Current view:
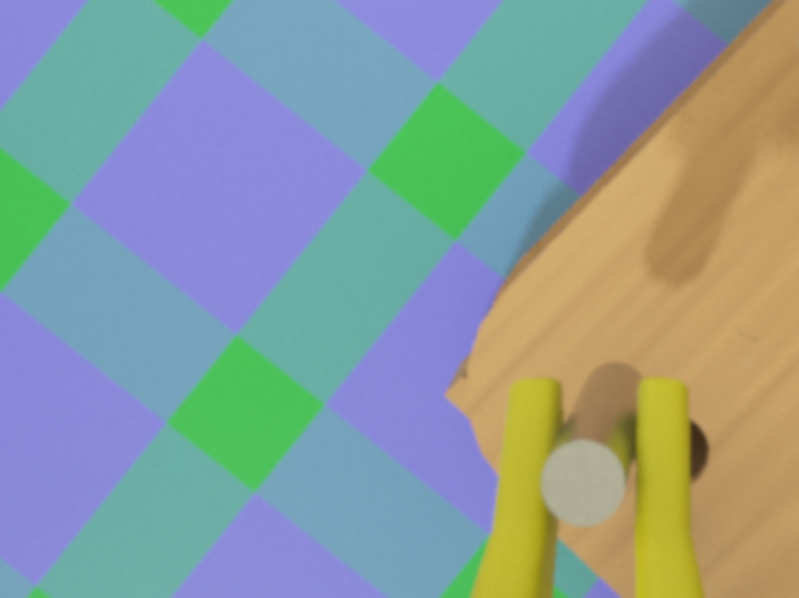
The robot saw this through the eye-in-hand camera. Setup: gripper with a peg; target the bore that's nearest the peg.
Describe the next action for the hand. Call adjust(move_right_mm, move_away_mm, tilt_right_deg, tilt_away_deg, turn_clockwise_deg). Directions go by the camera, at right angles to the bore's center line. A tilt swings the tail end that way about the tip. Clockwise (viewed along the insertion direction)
adjust(6.5, 9.3, 3, 4, 0)
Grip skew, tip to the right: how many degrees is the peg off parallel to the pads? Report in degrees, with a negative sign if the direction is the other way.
3
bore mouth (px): (671, 452)
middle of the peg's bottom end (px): (615, 395)
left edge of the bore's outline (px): (633, 450)
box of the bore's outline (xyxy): [633, 414, 709, 490]
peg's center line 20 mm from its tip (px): (597, 443)
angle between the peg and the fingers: 35 degrees
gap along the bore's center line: 10.2 mm
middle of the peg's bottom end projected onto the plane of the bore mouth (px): (618, 368)
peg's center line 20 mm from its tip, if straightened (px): (607, 460)
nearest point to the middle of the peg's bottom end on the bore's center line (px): (671, 484)
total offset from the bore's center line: 11.3 mm
